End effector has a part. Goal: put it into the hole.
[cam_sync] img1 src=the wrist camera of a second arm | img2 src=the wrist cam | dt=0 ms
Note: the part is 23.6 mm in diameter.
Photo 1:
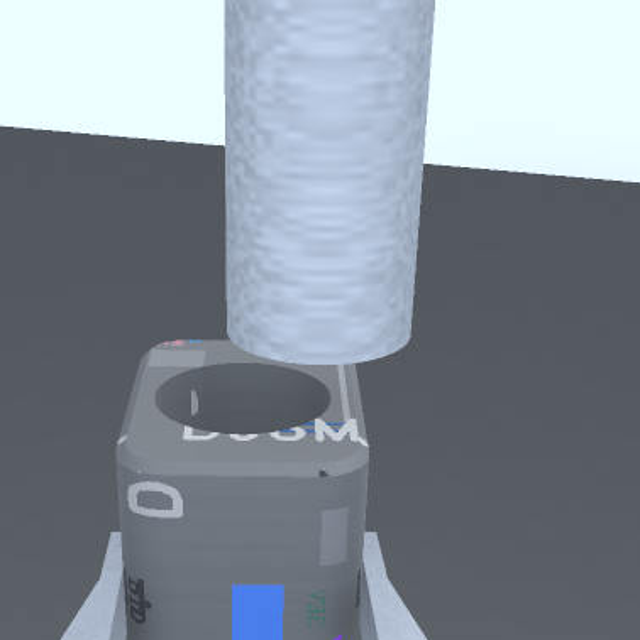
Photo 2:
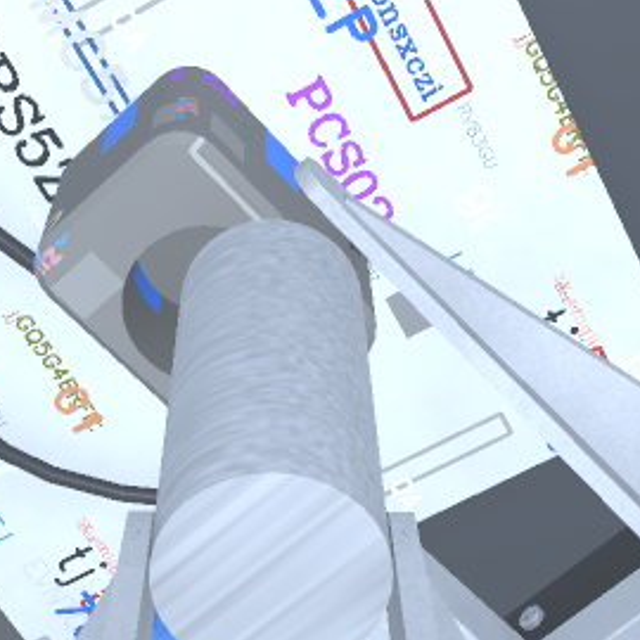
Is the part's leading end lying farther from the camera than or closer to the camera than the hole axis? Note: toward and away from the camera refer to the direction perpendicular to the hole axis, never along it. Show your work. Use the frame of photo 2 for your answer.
Photo 2: leading end at (271, 304), hole at (208, 307)
Photo 1: leading end at (318, 330), hole at (242, 396)
Let g be the gap along the axis, d the offset away from photo 2's camera, and s the offset to the right in photo 2
s ≈ 8.4 mm
In photo 2 it looks -1.1 mm out along the axis: 0.41 g + 0.91 d - 0.04 s = -1.1
In photo 1 it looks 8.5 mm out along the axis: 0.92 g - 0.28 d - 0.29 s = 8.5
Solving: g = 10.2 mm, d = -5.4 mm
Answer: closer

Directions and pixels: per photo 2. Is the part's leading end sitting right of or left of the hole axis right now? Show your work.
Leading end at (271, 304), hole at (208, 307)
Gap along the axis ≈ 10.3 mm
Pushed straight in, it lands at (271, 273)
Its miss has a component of 61.5 px right
Scale that way ≈ 7.32 px/mm
Offset = 61.5 / 7.32 = 8.4 mm
Answer: right
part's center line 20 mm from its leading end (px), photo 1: (323, 173)
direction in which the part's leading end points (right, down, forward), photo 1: [0.00, 0.87, 0.49]
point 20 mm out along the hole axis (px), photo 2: (203, 372)
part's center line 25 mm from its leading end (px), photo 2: (271, 393)
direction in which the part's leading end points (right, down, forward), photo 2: [-0.02, -0.52, 0.86]
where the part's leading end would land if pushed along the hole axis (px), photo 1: (315, 403)
